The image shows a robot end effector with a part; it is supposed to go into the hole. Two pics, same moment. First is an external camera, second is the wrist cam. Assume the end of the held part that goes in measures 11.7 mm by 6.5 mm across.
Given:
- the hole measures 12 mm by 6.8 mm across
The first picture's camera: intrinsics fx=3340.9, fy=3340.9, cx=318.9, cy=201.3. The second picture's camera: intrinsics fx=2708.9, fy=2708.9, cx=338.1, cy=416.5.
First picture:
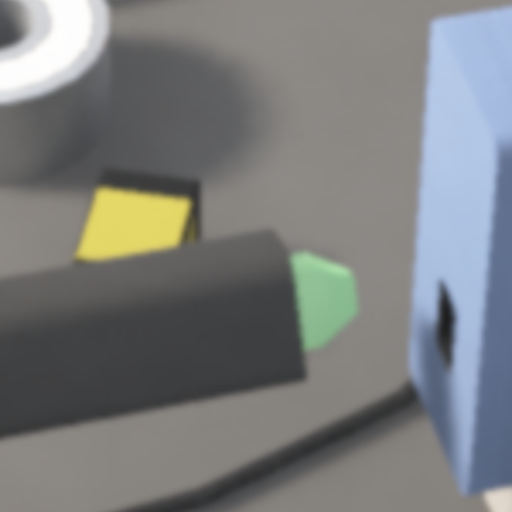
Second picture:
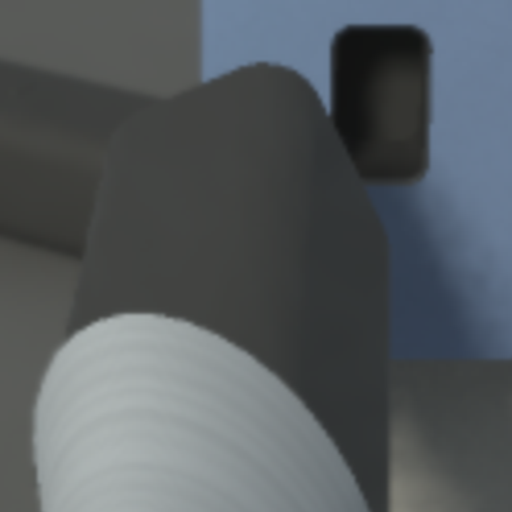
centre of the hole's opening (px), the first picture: (445, 326)
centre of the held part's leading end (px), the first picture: (353, 292)
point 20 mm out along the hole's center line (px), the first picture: (298, 353)
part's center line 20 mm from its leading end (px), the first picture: (205, 319)
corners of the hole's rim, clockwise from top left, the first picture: (440, 276), (456, 311), (451, 376), (435, 341)
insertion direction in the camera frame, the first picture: [0.96, -0.17, 0.22]
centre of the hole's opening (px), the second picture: (380, 106)
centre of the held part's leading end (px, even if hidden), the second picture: (254, 154)
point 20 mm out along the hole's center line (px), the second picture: (387, 207)
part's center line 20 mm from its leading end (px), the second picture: (241, 275)
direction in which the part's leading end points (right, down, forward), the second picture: [0.01, -0.48, 0.88]
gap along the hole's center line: 9.9 mm
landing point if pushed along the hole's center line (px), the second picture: (256, 106)
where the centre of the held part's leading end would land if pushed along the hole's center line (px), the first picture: (424, 279)

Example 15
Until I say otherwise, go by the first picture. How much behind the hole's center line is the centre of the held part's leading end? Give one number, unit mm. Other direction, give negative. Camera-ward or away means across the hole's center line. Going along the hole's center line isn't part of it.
+6.5

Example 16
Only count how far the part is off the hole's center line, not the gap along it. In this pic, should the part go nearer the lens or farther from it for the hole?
Nearer

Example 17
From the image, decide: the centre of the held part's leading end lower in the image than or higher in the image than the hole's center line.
higher

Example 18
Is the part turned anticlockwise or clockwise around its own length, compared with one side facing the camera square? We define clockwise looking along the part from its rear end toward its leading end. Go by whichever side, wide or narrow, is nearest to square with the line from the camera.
clockwise

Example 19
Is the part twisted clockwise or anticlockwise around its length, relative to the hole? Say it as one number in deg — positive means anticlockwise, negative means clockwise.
+25

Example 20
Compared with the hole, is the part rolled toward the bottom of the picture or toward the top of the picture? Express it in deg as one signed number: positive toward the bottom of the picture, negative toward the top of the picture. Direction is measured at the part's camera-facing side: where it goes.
-25

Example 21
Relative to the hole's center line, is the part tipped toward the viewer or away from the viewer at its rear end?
away

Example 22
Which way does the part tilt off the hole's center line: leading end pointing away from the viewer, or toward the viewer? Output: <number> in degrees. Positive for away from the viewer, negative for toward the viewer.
-3

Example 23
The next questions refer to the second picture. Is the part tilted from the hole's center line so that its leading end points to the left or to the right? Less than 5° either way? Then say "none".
none
